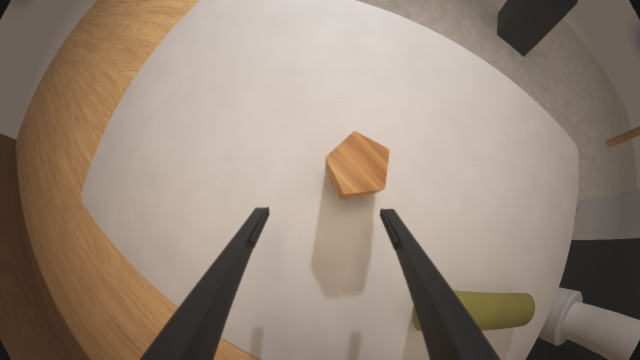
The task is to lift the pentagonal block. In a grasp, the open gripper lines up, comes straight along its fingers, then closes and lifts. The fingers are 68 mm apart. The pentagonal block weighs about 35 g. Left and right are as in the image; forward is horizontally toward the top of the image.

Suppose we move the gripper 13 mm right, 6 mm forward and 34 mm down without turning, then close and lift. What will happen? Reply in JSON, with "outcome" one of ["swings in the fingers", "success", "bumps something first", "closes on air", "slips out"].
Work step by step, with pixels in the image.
Open fingertips: (296, 204) and (384, 205)
Their height above the table: 18 mm
Way in: clear.
Between the pads: nothing. They close 4 mm to the side of it.
Answer: {"outcome": "closes on air"}

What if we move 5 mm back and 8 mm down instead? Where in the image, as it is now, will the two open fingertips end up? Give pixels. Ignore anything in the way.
(272, 219) and (376, 220)

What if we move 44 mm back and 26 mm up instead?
(257, 293) and (391, 295)
